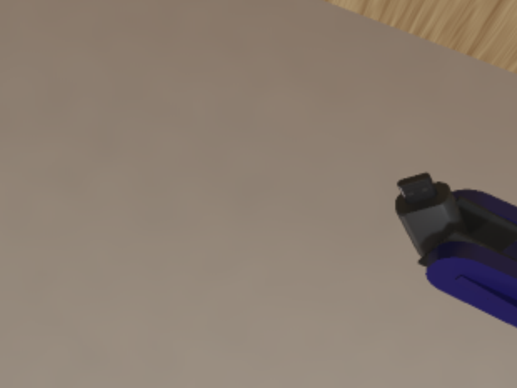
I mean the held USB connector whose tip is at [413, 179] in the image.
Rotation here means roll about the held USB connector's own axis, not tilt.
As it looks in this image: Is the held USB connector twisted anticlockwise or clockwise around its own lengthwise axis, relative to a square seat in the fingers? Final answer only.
Anticlockwise
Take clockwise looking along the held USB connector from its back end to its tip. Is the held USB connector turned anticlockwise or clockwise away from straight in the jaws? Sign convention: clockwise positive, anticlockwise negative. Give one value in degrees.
15
